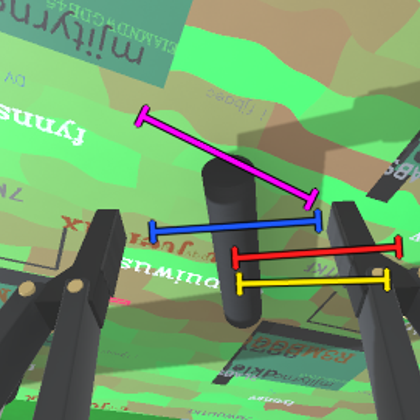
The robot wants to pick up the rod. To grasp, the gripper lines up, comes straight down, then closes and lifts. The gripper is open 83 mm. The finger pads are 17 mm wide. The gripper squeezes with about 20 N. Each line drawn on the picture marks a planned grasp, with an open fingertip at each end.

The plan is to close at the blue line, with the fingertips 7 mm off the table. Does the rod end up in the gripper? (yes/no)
yes
